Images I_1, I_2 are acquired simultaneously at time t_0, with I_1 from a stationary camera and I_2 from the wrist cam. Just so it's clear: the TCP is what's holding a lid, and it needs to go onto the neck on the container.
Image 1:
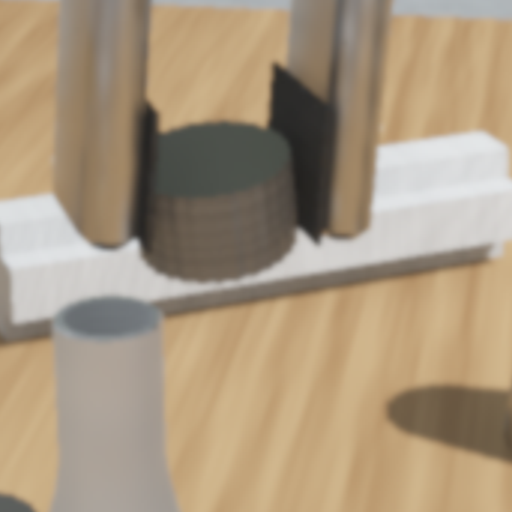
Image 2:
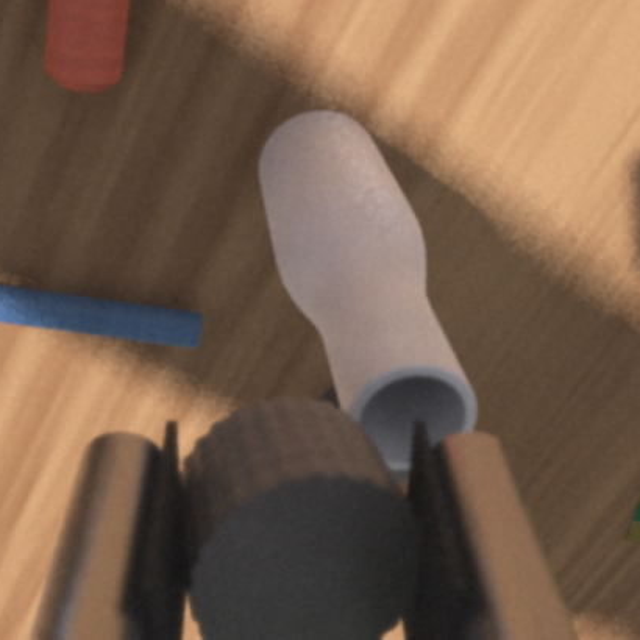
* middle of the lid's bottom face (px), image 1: [218, 241]
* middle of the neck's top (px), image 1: [107, 316]
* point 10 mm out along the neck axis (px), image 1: [105, 243]
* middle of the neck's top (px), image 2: [412, 420]
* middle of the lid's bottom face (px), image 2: [279, 489]
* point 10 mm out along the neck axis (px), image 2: [437, 487]
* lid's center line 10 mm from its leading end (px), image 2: [304, 560]
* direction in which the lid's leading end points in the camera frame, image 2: [-0.20, -0.32, 0.93]
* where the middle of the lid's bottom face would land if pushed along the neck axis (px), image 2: [271, 435]
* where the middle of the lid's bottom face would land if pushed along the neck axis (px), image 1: [218, 298]

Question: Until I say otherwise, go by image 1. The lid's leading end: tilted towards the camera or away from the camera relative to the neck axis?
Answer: away

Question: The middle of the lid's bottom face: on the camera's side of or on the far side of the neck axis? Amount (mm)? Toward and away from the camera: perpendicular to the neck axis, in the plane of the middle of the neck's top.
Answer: 5 mm to the far side

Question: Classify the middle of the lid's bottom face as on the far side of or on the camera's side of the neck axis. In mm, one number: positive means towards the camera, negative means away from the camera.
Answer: -5

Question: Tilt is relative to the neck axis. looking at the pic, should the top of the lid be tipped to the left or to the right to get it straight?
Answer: right

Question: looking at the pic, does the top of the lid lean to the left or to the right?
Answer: left

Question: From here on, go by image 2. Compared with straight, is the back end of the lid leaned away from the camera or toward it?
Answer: Toward the camera
